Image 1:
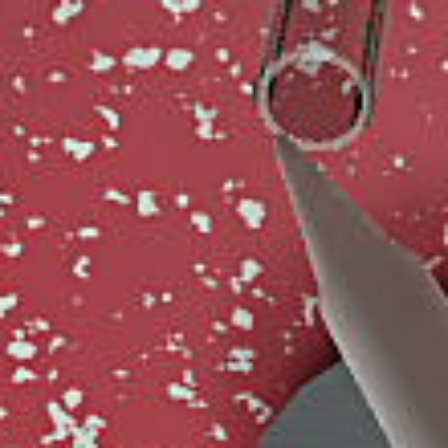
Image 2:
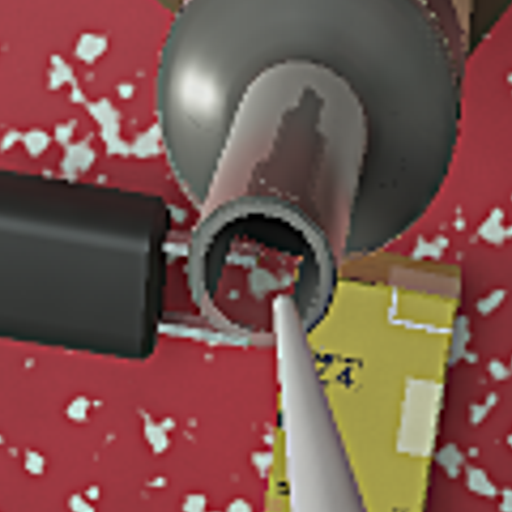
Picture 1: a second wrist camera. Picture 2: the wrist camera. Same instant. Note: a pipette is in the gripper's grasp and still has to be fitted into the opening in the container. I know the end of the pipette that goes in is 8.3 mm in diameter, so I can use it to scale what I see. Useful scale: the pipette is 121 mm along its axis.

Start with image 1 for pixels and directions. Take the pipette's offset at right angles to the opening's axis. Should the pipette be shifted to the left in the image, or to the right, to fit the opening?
It should be shifted to the right.
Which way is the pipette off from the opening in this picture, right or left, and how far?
Left, 2.5 mm
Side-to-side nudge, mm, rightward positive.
2.5 mm
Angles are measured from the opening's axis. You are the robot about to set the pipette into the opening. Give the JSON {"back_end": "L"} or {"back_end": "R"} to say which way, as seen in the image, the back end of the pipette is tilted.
{"back_end": "R"}
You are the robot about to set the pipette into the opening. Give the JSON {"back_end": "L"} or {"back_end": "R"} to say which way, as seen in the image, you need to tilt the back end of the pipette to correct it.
{"back_end": "L"}
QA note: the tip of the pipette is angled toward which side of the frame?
Left
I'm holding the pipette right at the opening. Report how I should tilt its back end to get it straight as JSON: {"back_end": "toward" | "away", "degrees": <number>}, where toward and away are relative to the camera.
{"back_end": "away", "degrees": 17}
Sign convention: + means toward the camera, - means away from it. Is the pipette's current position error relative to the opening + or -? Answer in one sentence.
The error is +.
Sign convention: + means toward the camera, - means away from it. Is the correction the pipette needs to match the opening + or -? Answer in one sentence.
The correction is -.
